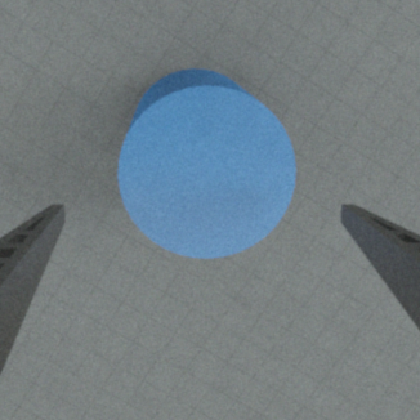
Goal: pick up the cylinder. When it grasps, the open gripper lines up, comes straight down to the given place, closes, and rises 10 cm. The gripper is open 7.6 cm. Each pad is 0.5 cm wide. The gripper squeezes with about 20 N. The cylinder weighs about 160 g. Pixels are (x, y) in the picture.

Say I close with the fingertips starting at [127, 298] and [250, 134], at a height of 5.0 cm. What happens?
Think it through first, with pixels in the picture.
Way in: a finger hits the cylinder at [255, 144].
Answer: A finger hits the cylinder on the way in.
